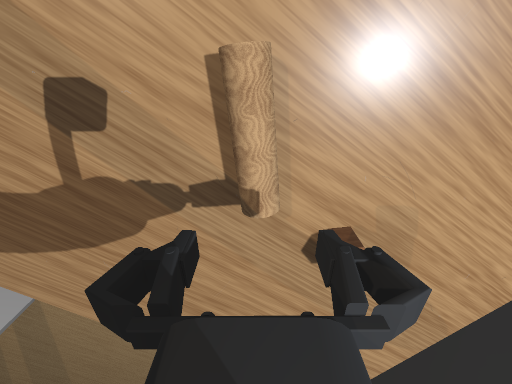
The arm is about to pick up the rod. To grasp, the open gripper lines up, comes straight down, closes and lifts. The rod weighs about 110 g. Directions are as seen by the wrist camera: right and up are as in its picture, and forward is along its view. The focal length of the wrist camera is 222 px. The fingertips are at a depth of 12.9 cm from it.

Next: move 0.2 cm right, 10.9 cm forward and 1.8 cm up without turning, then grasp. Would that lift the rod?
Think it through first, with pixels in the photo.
Open fingertips: (226, 203) and (291, 203)
Their height above the table: 1.6 cm
Way in: clear.
The fingers overlap it by 2.4 cm from their tips.
Width at the pads: 4.1 cm
Once gripped, the pads press on it head-on.
Weight: about 110 g
Center of mass: (253, 139), 6.9 cm horizontally from the middle of where it's gripped
The pads can hold that.
Answer: Yes

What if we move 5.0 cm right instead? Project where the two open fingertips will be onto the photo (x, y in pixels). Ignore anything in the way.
(284, 243) and (403, 243)

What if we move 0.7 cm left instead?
(185, 243) and (303, 243)

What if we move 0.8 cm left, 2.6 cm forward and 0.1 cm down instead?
(196, 235) and (295, 235)

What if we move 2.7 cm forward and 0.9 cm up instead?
(208, 222) and (305, 222)

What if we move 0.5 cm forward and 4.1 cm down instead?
(200, 308) and (314, 308)

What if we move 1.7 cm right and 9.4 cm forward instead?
(239, 221) and (308, 221)
